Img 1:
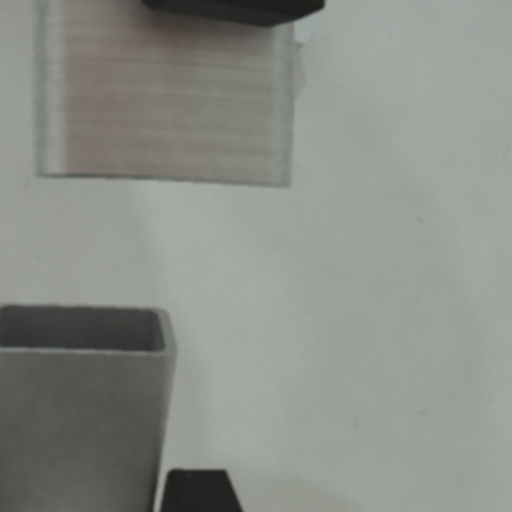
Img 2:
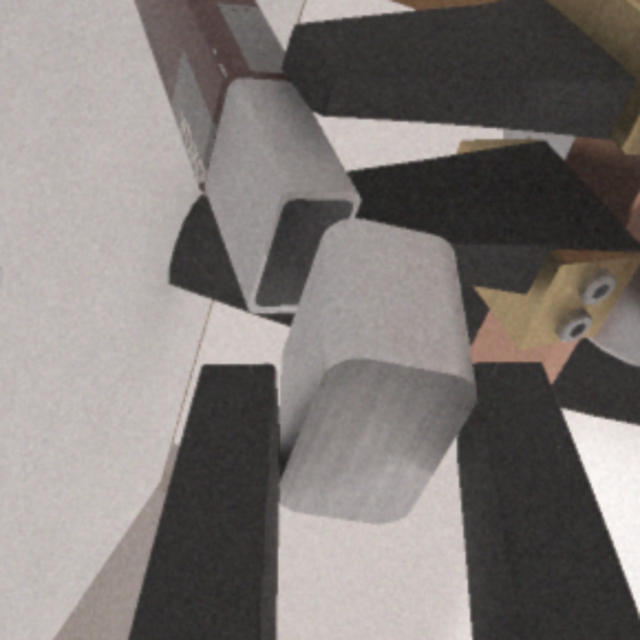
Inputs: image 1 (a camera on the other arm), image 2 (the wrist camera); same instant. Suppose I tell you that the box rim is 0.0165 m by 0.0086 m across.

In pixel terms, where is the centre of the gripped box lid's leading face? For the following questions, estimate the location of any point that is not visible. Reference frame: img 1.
(158, 180)
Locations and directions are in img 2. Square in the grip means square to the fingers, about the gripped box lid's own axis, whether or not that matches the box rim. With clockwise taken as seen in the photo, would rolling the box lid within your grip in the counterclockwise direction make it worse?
No
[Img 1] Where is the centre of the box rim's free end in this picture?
(79, 327)
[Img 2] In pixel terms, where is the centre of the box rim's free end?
(302, 255)
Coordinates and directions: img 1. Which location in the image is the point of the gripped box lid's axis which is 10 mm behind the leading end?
(159, 56)
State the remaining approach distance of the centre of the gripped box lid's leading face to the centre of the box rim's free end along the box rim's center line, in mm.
13.6 mm
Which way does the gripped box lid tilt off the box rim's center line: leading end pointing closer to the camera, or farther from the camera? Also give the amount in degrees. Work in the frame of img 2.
9 degrees farther
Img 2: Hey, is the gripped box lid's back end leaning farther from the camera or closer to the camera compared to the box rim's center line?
closer
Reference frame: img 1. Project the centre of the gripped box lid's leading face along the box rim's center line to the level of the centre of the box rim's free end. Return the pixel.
(144, 329)
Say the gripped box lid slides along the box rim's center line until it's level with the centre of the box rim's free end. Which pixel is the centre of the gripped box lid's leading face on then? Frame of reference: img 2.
(317, 211)
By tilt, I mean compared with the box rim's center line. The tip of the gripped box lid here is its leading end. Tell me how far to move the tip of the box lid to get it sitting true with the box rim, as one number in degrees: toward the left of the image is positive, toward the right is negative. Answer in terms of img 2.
16°
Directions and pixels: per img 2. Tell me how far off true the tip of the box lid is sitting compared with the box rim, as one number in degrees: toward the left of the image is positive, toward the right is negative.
-16°
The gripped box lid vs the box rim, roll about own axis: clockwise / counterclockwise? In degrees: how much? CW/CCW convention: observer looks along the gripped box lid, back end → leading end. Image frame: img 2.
0 degrees
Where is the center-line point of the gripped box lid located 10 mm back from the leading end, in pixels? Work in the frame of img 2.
(368, 393)
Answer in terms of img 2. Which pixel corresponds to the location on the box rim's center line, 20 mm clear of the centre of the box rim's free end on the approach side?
(368, 404)
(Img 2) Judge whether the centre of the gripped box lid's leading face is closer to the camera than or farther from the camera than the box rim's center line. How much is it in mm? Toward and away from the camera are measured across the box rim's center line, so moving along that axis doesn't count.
4.7 mm closer
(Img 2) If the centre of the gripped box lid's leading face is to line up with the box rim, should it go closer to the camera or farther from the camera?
farther
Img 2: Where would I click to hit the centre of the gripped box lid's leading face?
(364, 308)
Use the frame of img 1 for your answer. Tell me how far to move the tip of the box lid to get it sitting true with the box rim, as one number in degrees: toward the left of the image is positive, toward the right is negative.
3°
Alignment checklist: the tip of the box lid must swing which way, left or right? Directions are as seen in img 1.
left
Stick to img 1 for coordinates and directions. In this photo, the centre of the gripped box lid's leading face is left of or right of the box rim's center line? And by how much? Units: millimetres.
5.7 mm right
